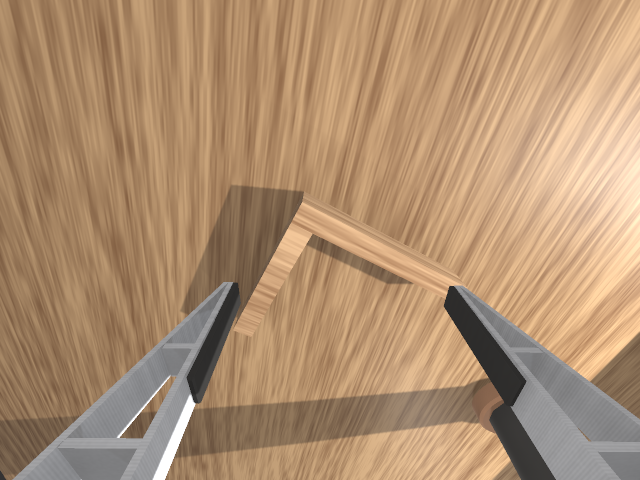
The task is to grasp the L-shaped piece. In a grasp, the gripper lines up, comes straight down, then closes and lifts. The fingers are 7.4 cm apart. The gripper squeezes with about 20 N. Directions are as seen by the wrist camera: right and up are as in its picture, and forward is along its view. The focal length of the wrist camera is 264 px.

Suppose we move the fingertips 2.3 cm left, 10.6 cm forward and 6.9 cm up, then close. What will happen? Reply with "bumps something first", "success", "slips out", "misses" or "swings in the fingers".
misses

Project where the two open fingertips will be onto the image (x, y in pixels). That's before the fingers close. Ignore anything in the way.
(251, 173) and (349, 175)
